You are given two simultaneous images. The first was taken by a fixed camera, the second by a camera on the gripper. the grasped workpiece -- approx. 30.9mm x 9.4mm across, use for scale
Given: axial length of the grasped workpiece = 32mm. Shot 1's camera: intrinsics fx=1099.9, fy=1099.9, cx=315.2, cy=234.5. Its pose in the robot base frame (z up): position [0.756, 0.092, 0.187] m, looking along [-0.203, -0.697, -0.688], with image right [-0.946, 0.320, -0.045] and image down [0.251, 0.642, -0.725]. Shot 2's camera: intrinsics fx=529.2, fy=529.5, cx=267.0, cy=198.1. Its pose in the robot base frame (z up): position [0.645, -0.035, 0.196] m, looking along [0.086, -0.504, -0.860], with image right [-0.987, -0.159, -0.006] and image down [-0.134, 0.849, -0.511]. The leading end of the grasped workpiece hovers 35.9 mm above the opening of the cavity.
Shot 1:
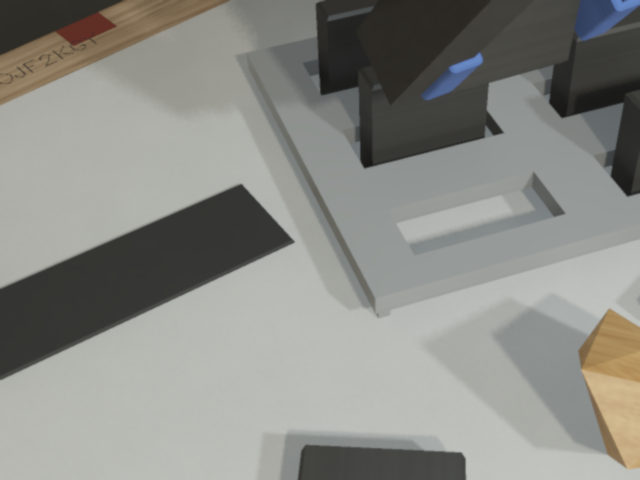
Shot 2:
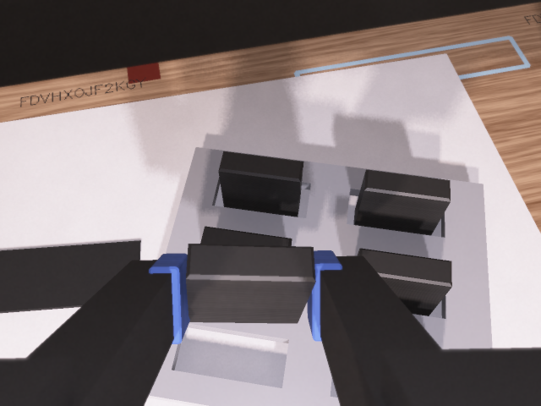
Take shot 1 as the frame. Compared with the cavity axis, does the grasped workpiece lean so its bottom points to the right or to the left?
left
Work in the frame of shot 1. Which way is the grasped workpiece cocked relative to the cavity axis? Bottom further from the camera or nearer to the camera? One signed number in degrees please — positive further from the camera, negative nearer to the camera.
-4.7
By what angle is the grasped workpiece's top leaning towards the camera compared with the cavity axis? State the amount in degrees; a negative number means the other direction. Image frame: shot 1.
-4.7
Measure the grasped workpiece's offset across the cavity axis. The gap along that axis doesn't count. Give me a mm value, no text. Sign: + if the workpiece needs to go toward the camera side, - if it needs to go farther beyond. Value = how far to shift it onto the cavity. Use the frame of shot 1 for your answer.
6.9
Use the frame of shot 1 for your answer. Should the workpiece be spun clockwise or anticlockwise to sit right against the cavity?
clockwise
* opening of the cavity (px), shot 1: (476, 211)
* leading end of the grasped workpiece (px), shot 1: (497, 69)
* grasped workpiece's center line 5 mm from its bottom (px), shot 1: (500, 49)
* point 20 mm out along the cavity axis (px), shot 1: (481, 145)
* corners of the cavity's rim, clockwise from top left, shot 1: (387, 209), (533, 171), (566, 213), (414, 255)
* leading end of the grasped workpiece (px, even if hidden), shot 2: (243, 308)
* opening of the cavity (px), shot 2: (231, 354)
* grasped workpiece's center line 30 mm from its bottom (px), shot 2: (251, 264)
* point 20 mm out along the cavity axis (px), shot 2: (226, 338)
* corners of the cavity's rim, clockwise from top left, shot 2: (183, 322), (289, 339), (282, 388), (171, 369)
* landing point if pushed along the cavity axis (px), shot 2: (248, 342)
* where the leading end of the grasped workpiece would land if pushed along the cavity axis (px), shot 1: (487, 193)
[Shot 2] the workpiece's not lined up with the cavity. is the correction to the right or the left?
to the left
